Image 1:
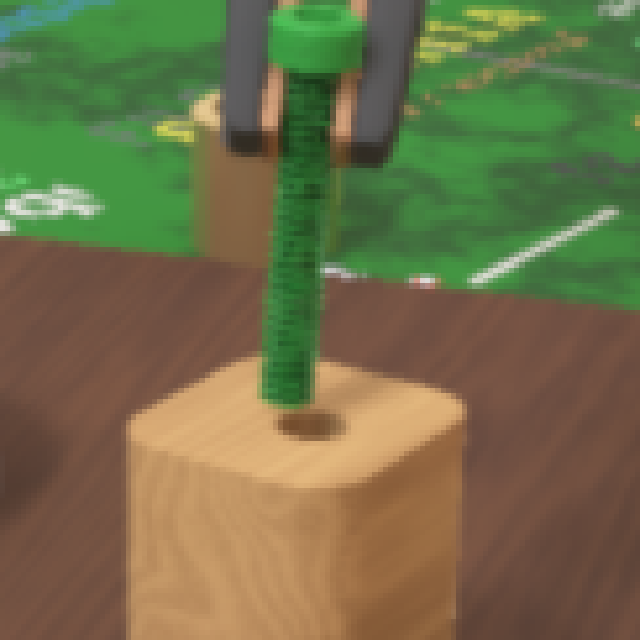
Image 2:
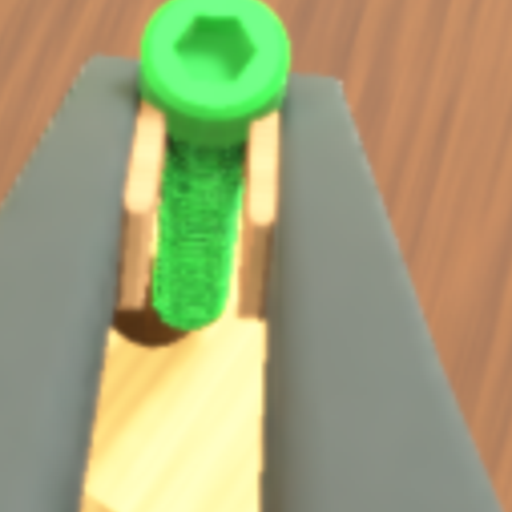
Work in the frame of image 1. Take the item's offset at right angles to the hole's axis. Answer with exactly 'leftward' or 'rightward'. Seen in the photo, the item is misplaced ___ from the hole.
leftward
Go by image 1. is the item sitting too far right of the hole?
no
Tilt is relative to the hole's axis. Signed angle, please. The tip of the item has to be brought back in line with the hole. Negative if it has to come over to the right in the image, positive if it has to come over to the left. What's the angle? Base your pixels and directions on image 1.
-3°
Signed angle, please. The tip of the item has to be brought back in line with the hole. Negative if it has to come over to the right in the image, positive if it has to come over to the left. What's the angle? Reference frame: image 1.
-3°
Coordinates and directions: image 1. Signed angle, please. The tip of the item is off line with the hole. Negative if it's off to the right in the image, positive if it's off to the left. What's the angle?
3°
